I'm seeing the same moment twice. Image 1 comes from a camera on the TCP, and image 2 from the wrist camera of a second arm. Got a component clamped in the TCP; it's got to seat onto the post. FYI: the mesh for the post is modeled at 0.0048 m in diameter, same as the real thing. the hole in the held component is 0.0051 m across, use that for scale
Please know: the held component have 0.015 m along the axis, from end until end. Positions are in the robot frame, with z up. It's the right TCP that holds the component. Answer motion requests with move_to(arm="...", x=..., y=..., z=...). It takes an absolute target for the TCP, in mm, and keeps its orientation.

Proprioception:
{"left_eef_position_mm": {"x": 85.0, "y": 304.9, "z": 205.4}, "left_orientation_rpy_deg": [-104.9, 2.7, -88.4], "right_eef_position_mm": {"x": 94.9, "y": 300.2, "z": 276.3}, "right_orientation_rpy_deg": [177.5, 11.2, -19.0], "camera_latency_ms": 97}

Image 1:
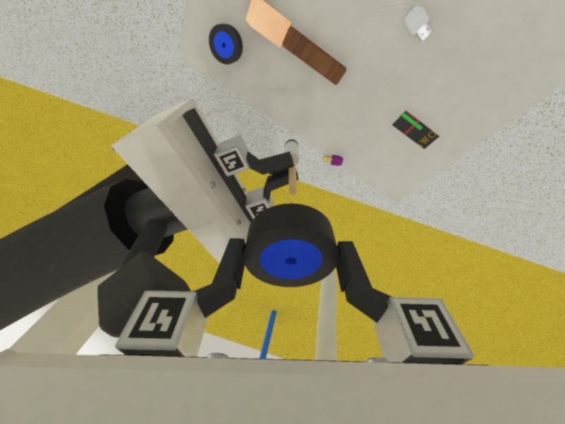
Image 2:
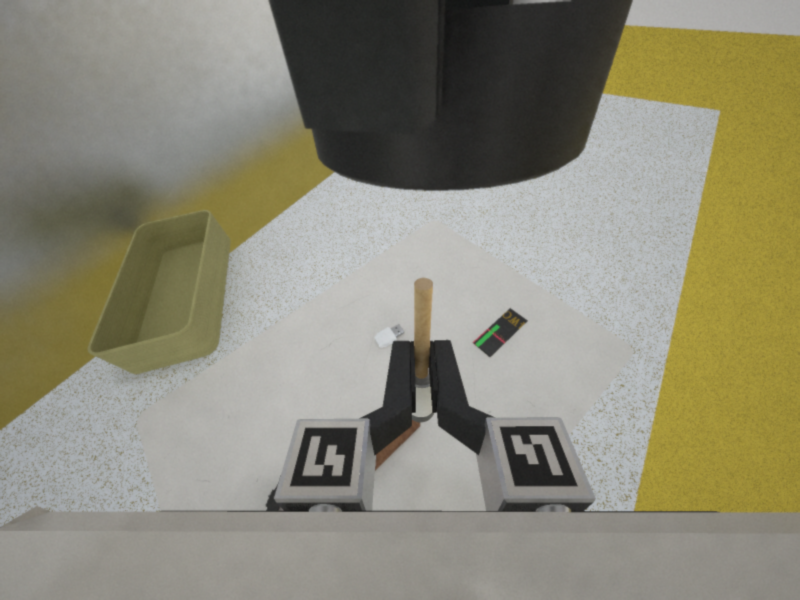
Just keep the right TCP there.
move_to(arm="right", x=94.9, y=300.2, z=276.3)
